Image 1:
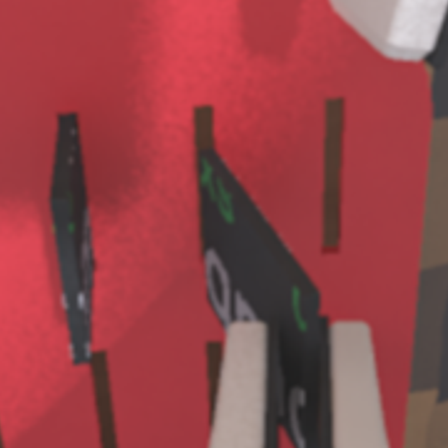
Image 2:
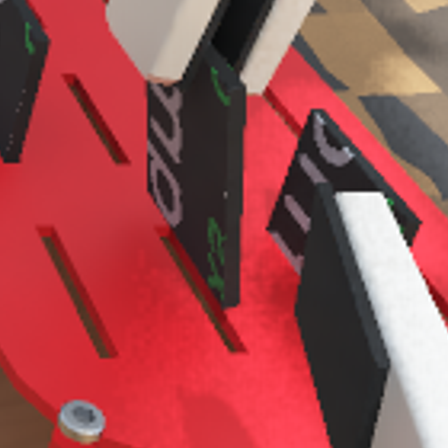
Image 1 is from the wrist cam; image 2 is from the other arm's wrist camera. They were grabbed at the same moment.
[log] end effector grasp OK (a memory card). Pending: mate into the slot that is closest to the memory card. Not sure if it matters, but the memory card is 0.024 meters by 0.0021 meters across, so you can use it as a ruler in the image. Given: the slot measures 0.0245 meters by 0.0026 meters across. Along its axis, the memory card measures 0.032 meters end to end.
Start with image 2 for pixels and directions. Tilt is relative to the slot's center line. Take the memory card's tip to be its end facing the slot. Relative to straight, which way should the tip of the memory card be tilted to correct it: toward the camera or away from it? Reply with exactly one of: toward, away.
toward
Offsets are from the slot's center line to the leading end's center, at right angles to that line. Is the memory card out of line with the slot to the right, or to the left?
left
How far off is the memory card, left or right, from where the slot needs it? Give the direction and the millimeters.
2.5 mm left
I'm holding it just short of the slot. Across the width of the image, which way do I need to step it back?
To the right.
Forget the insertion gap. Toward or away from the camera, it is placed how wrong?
Too far away from the camera
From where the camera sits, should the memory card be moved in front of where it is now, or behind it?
in front
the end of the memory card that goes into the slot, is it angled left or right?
right
